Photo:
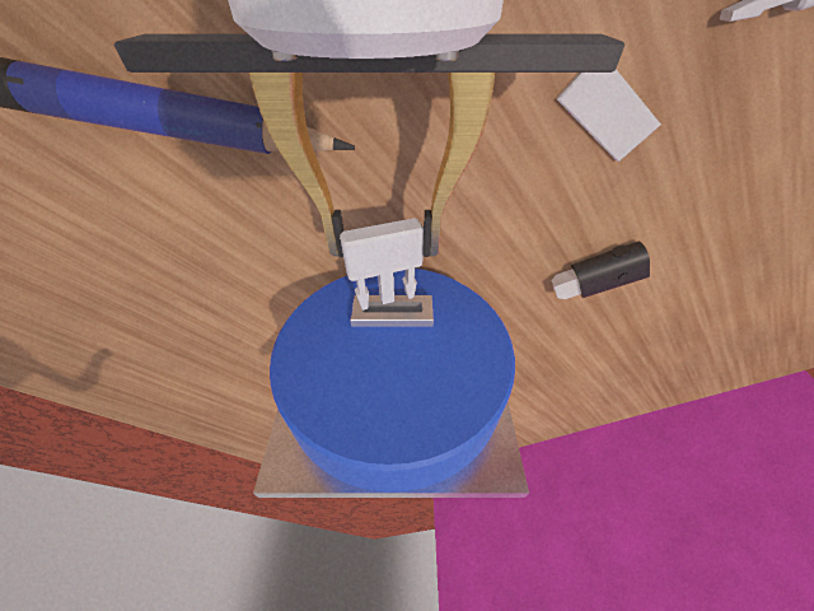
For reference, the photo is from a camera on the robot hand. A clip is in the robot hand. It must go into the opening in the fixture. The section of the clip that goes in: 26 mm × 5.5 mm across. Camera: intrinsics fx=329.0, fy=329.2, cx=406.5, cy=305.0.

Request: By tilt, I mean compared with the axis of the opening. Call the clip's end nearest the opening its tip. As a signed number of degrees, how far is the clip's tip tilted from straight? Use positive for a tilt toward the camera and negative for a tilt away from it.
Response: -2.2°

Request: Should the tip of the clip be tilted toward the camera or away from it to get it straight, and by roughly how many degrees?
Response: Toward the camera, 2.2°

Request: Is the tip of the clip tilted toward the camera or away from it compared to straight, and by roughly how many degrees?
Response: Away from the camera, 2.2°

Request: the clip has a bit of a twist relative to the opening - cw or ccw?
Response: ccw

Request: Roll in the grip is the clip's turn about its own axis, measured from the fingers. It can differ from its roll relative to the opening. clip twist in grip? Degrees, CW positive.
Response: -18.1°

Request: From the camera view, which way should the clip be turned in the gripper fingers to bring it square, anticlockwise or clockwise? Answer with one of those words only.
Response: clockwise

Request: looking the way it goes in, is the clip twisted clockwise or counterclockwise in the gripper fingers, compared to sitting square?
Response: counterclockwise

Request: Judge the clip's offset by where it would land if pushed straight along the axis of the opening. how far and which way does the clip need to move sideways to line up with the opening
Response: 2.4 mm right

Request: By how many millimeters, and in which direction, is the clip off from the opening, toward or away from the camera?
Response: 1.8 mm toward the camera
